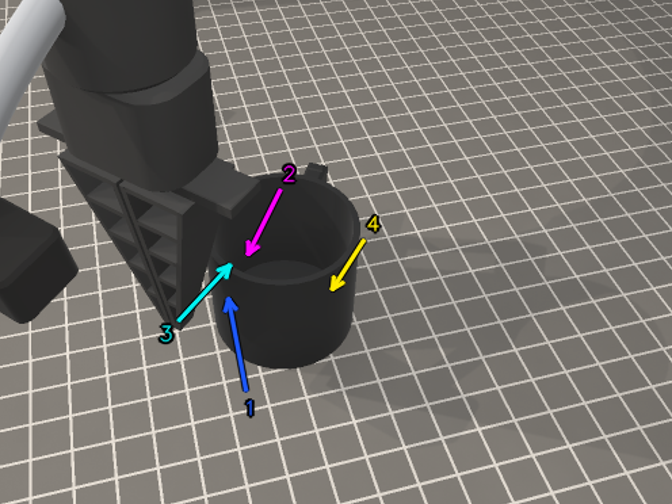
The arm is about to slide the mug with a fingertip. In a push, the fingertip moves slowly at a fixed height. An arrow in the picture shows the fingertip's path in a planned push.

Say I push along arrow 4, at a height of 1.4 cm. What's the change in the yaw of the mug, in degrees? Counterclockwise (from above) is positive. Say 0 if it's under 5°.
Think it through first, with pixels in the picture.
The push goes from [363, 240] to [332, 289].
In the picture, it goes mostly down.
The center of mass is at [286, 271]. Projected to the push's height, it's at [286, 289].
The push's line passes right of the center of mass.
Pushing down, right of the center of mass, turns it clockwise.
Answer: -9
